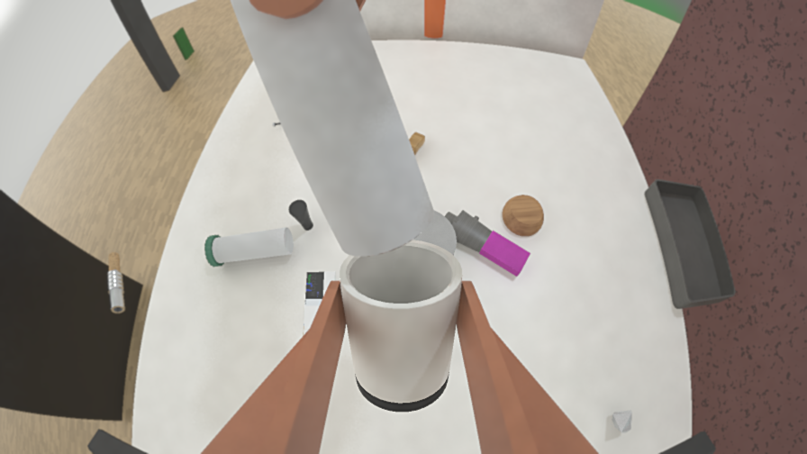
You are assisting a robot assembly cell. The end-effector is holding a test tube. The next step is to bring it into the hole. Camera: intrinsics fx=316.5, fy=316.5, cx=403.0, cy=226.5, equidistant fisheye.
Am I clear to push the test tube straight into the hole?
Not yet. Swing the test tube's tail end 19° to the right, pivoting on its tip. Shift the test tube 3.4 mm to the right and 2.4 mm toward the viewer. Then push it straight in.
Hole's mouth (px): (400, 268)
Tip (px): (387, 228)
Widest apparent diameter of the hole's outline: 104 px
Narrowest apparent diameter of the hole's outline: 58 px
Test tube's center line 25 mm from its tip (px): (350, 141)
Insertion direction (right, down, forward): [0.00, 0.90, 0.44]
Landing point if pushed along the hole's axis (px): (388, 264)
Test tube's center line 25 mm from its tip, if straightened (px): (385, 134)
